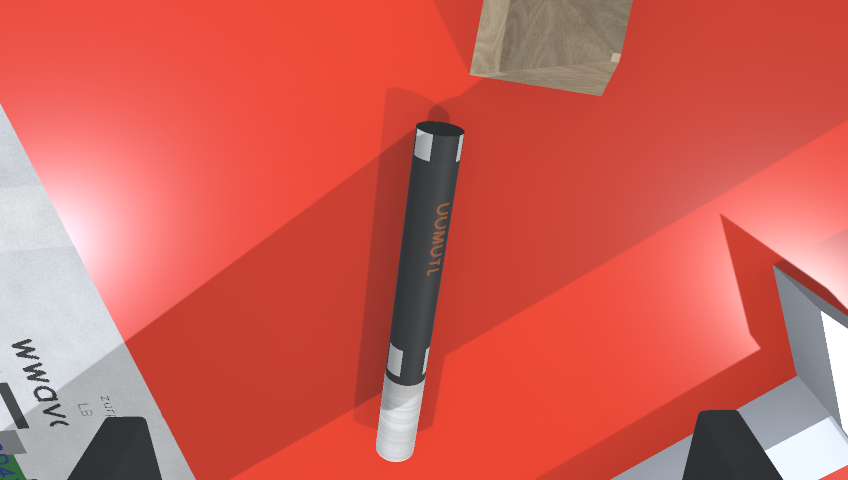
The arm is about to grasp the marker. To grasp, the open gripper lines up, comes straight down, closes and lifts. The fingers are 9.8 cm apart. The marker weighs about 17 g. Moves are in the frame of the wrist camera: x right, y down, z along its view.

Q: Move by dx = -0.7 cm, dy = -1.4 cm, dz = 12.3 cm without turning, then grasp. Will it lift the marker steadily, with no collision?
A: Yes

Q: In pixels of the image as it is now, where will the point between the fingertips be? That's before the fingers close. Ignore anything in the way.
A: [405, 311]

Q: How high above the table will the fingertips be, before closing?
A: 0.5 cm
